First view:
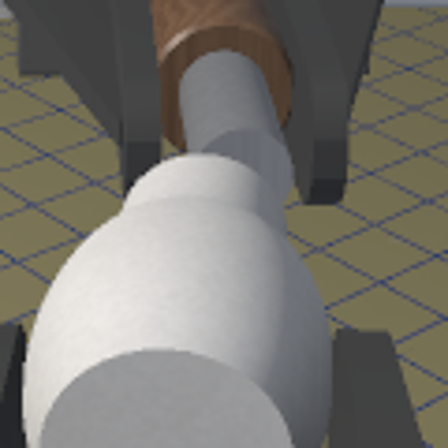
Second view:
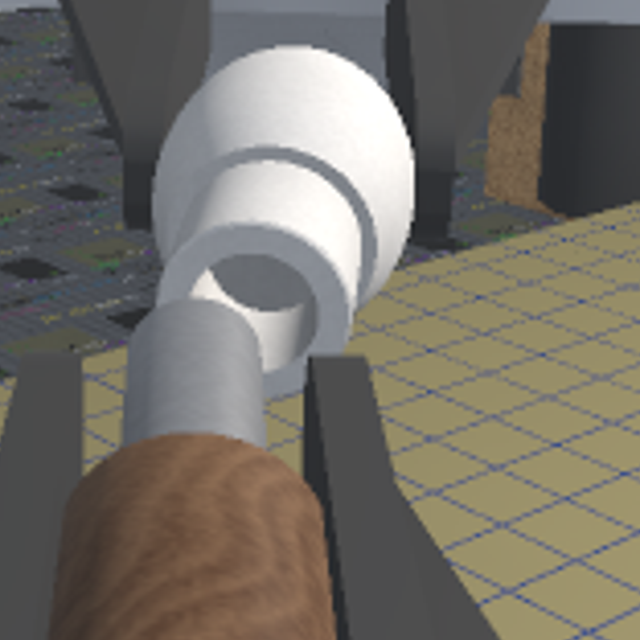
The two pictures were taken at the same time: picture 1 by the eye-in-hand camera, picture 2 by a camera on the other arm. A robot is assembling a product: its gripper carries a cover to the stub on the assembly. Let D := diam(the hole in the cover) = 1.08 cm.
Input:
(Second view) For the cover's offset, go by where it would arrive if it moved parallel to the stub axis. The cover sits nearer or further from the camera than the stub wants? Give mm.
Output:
Further, 2 mm.

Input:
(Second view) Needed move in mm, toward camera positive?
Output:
2 mm

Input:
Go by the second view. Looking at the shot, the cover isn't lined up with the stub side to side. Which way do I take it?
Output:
Left

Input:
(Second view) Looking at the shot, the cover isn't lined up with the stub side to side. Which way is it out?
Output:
Right
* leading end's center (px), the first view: [203, 232]
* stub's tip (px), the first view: [243, 176]
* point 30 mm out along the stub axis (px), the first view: [275, 306]
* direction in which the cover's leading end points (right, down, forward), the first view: [0.07, -0.48, 0.88]
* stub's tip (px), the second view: [194, 358]
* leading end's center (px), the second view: [253, 313]
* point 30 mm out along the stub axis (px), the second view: [195, 207]
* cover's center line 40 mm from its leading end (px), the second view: [296, 146]
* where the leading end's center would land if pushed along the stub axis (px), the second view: [256, 375]
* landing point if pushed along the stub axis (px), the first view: [195, 190]
